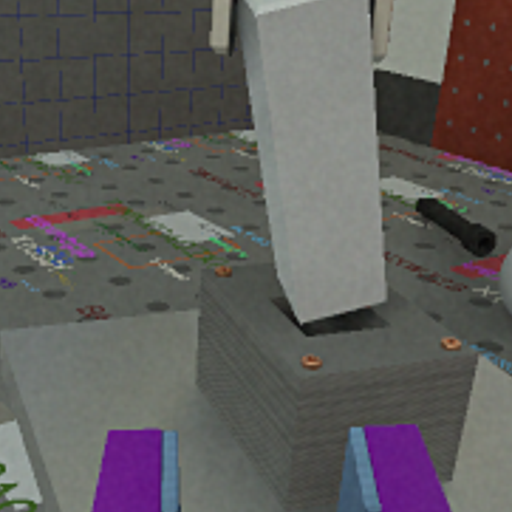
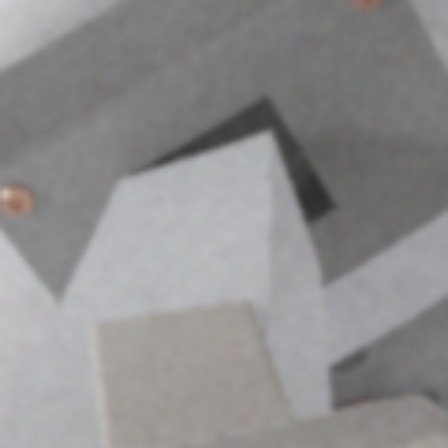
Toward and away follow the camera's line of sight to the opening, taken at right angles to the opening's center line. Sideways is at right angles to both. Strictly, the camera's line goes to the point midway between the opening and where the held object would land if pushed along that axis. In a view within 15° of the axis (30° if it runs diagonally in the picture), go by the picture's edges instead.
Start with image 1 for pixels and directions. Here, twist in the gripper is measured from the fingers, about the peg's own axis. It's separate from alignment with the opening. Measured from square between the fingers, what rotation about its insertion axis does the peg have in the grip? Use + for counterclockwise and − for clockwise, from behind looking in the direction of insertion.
15°
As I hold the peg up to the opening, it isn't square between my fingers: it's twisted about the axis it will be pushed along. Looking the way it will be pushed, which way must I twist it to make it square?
Clockwise
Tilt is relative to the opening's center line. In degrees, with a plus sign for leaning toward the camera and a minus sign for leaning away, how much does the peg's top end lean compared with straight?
+14°
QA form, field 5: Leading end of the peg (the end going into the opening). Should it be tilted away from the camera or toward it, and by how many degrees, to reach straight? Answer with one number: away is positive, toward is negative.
-14°
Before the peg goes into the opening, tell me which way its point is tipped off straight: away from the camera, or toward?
Away
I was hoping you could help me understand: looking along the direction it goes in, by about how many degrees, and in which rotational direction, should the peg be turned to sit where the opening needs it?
10° counterclockwise
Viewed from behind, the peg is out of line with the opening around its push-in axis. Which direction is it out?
Clockwise
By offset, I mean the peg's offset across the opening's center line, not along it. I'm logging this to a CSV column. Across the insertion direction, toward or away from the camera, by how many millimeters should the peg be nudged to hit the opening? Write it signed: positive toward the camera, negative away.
-3
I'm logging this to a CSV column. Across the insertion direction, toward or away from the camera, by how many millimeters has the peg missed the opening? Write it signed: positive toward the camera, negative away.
3
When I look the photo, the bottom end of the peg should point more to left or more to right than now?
left
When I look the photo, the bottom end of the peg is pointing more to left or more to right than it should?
right
